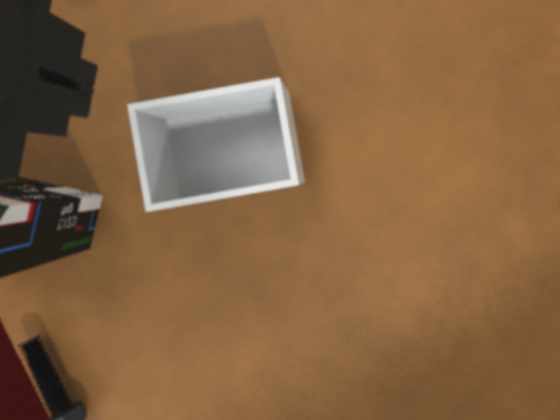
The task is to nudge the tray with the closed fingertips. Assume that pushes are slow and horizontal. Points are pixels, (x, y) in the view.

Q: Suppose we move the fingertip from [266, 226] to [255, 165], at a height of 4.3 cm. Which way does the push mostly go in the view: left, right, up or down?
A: up

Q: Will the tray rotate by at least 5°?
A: Yes
